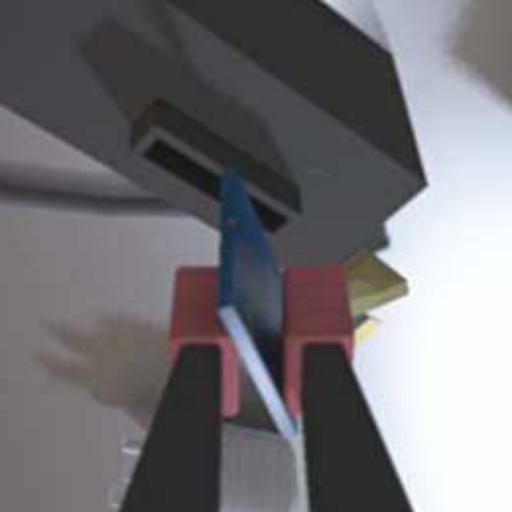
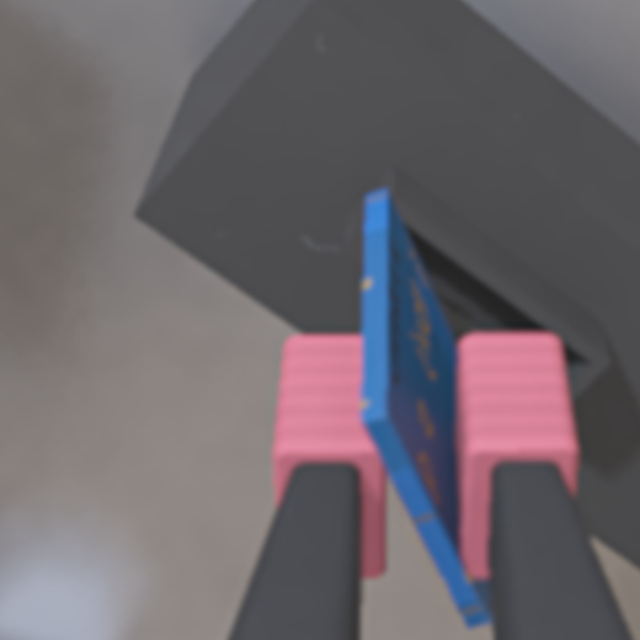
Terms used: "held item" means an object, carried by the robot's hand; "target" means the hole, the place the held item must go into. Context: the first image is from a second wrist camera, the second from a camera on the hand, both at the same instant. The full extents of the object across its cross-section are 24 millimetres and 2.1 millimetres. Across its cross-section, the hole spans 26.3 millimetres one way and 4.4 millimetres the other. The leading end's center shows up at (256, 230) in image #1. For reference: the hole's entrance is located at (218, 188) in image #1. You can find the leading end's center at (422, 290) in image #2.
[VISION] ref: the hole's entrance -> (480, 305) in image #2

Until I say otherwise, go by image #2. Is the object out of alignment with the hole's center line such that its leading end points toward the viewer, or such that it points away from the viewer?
toward

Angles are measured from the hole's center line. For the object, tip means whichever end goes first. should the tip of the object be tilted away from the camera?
yes

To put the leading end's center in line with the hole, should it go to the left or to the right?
right

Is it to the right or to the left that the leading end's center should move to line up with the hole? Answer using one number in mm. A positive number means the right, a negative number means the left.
6

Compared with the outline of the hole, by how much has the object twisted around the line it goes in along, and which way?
Clockwise, 30°.

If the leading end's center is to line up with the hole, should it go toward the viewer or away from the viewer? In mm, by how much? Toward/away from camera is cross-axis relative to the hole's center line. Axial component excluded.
away, 5 mm

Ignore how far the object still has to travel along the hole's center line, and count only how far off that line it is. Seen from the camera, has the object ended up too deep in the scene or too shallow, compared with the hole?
Too shallow

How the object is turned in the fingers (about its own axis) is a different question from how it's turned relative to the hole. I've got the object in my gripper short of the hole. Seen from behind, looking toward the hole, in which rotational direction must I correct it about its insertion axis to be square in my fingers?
Clockwise

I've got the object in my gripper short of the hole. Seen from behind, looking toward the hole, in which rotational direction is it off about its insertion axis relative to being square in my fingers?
Counter-clockwise
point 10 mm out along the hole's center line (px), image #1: (217, 231)
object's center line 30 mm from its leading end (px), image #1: (259, 365)
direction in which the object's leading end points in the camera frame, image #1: [-0.05, -0.53, 0.85]
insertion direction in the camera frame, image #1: [-0.06, -0.63, 0.77]
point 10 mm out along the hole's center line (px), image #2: (484, 355)
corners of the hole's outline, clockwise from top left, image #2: (393, 214), (591, 362), (562, 391), (364, 246)
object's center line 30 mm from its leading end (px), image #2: (428, 510)
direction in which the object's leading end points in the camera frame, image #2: [-0.05, -0.53, 0.85]
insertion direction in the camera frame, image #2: [-0.03, -0.41, 0.91]
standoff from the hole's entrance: 5 mm
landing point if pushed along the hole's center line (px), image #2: (422, 266)
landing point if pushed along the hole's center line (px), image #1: (255, 209)

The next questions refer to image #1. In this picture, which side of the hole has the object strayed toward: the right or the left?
It has strayed toward the right.

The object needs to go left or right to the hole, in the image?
Left
